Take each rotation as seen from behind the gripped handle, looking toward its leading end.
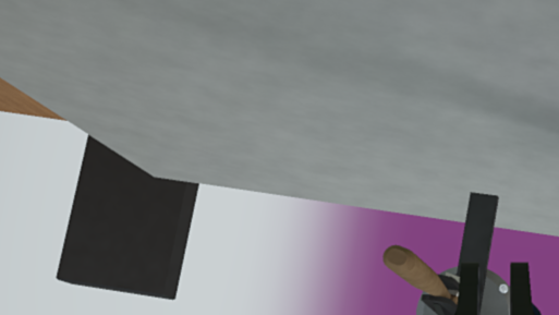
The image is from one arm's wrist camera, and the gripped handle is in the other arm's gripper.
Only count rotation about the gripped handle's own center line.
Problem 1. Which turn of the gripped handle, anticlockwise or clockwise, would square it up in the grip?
Clockwise
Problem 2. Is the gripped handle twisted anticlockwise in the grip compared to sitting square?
Yes
